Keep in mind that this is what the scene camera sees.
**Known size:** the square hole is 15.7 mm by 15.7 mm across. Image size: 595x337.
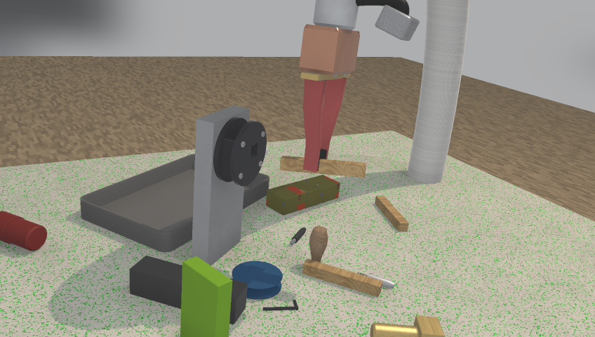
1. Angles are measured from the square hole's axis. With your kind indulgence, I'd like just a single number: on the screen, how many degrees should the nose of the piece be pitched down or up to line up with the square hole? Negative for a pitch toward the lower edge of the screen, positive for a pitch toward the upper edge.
+9.1°
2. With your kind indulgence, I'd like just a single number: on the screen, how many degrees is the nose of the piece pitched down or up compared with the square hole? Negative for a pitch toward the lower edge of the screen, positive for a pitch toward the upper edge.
-9.1°
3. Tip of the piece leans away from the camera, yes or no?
No
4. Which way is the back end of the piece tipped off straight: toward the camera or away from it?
The back end is tipped away from the camera.
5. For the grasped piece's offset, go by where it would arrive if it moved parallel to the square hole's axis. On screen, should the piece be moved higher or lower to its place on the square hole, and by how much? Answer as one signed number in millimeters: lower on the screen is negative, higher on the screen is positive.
+6 mm
